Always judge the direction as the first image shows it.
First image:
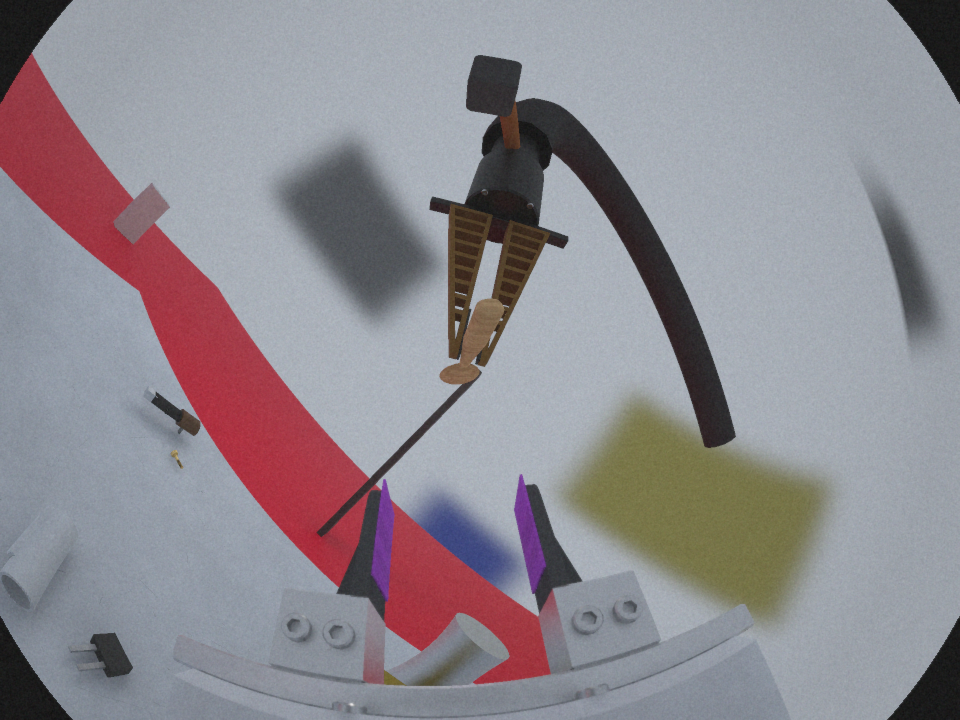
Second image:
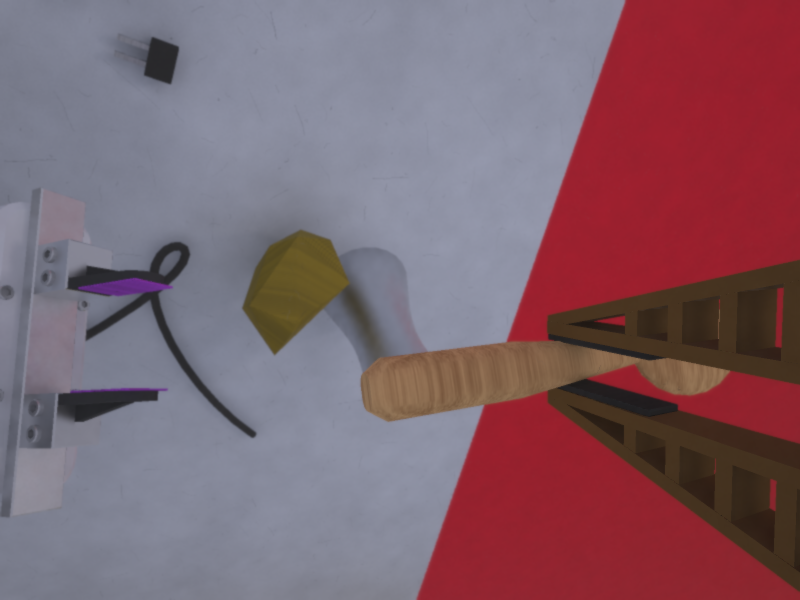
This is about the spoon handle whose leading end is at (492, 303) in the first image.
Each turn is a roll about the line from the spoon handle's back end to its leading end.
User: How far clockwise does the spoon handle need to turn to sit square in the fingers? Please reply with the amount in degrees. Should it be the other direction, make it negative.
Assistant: 15
